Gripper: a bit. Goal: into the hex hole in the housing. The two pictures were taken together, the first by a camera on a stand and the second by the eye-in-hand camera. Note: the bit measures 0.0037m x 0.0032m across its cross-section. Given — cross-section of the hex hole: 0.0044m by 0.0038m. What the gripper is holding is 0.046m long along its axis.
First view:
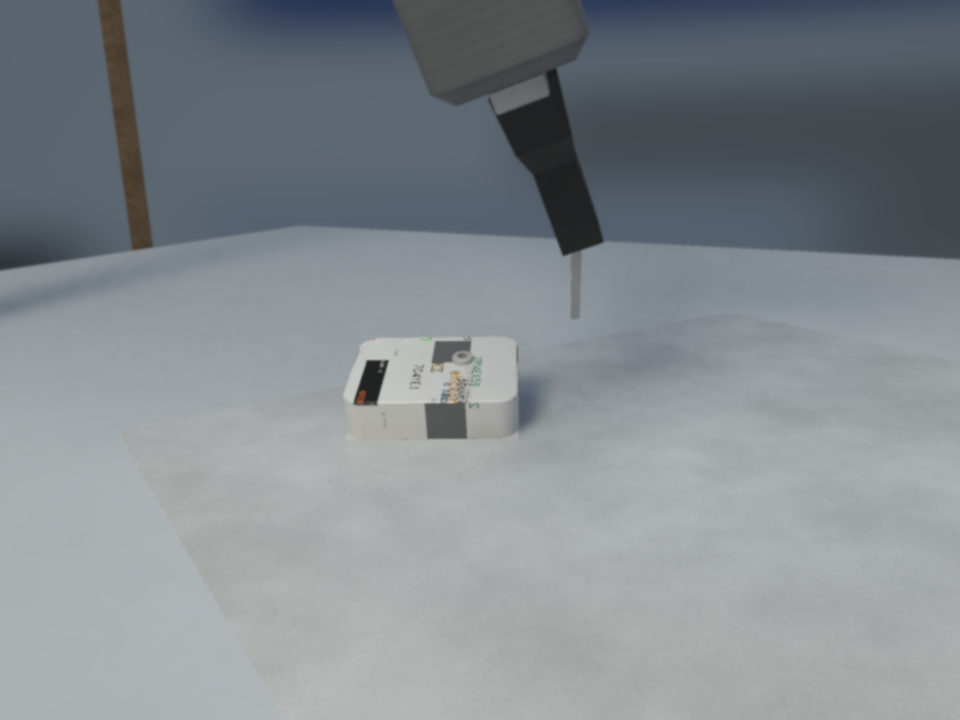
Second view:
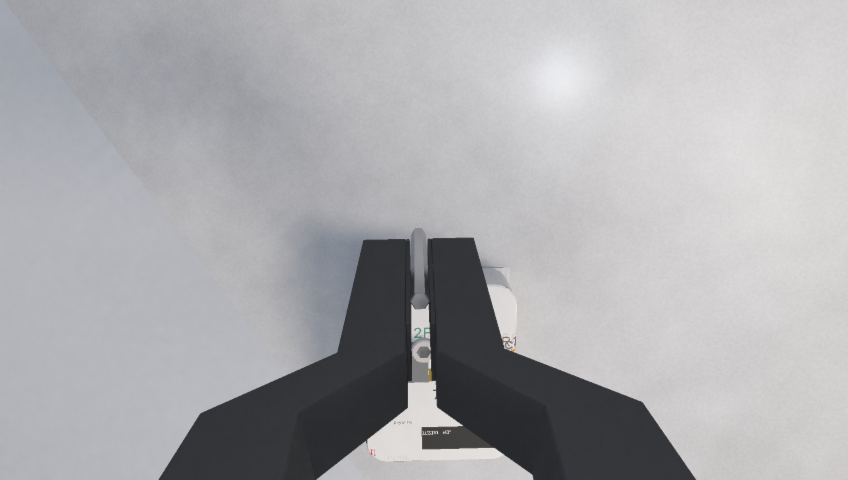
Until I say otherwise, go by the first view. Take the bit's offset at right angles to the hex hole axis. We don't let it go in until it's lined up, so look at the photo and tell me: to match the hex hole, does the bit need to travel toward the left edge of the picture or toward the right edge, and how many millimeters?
Toward the left edge, 41.1 mm
